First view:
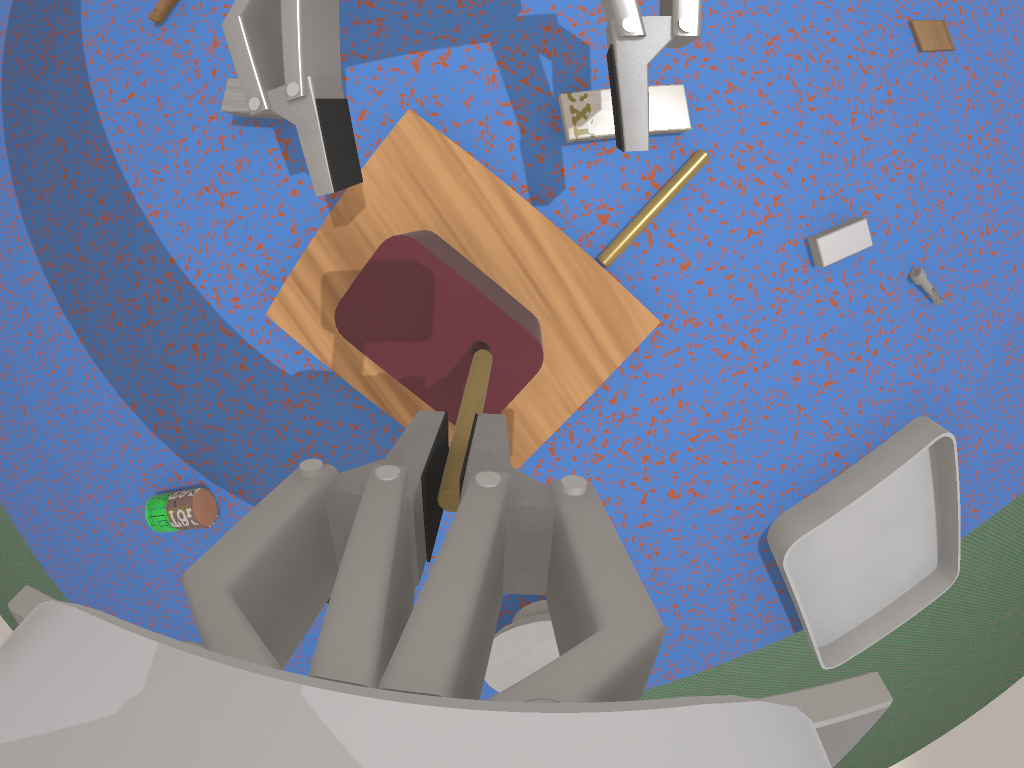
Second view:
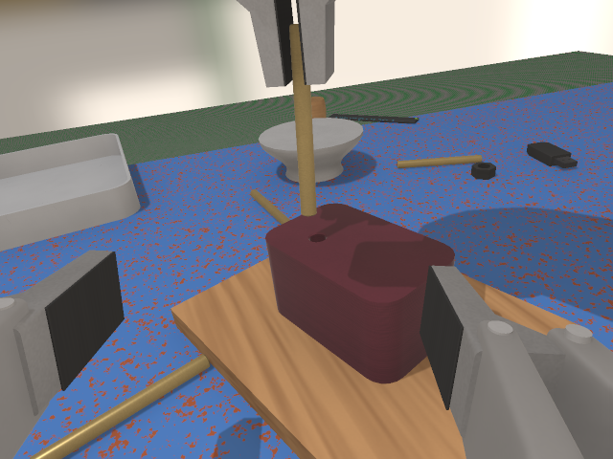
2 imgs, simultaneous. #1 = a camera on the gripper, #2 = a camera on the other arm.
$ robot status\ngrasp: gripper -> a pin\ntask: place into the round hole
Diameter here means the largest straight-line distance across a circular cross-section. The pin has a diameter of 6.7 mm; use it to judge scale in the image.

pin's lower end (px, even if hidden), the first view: [483, 357]
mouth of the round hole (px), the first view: [479, 351]
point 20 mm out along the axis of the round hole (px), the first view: [474, 368]
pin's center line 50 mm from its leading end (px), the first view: [464, 444]
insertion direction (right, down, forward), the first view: [0.03, -0.35, 0.94]
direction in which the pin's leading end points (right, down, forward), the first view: [0.05, -0.49, 0.87]
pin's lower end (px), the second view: [308, 214]
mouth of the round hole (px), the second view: [317, 237]
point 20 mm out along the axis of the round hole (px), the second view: [313, 195]
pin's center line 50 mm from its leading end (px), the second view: [301, 89]
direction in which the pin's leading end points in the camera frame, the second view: [0.05, 0.93, 0.36]
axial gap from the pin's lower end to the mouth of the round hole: 1.2 cm
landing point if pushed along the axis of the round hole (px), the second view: [311, 238]
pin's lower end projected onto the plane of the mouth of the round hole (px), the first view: [485, 347]
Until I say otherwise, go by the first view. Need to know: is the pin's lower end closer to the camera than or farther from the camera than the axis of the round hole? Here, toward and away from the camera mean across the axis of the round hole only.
closer
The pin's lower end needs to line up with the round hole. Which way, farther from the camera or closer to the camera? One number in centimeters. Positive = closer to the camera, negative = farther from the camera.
-0.2
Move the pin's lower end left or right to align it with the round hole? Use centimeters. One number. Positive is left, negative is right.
0.2
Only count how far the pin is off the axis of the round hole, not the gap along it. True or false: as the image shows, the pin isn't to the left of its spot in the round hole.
True
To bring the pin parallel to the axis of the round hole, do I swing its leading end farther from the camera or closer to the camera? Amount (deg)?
farther, 9.1 degrees
